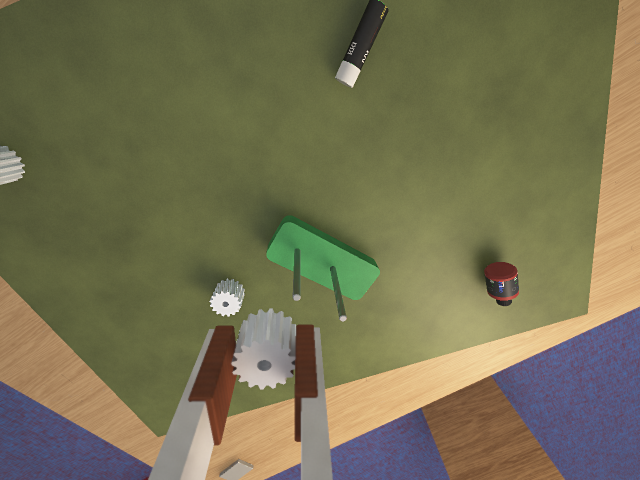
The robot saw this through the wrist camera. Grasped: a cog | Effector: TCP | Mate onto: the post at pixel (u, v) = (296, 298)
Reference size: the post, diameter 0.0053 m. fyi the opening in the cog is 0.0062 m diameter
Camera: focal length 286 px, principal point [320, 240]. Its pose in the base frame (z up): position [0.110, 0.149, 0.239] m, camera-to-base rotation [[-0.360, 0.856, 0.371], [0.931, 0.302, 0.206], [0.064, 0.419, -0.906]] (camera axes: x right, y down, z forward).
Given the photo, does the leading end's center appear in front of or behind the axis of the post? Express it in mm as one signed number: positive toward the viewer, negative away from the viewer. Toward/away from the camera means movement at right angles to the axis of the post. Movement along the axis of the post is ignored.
10
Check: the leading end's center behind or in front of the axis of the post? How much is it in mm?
10 mm in front
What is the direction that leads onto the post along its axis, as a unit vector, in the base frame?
[0.00, 0.00, -1.00]
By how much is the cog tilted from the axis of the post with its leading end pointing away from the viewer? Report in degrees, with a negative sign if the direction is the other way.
3
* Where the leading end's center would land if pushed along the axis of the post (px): [275, 284]
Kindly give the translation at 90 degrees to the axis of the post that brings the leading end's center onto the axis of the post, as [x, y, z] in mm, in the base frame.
[5.7, 16.2, 0.0]
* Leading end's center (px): [268, 331]
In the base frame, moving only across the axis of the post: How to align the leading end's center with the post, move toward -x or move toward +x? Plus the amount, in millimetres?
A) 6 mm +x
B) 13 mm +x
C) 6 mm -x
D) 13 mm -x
A
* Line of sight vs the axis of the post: 36 degrees
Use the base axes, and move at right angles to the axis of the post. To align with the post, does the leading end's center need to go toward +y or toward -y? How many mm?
16 mm +y
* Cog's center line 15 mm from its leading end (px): [265, 354]
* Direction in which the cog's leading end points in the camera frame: [-0.08, -0.38, 0.92]
